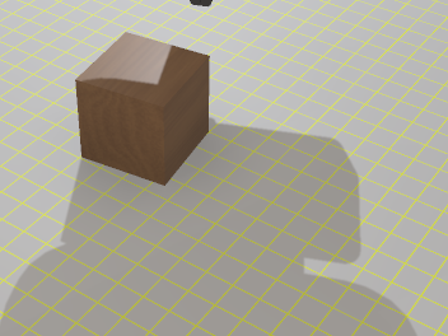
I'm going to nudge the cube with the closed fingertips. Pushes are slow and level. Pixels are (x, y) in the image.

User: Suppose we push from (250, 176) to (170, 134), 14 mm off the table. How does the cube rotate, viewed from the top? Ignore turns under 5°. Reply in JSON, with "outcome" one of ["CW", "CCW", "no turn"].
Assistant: {"outcome": "no turn"}
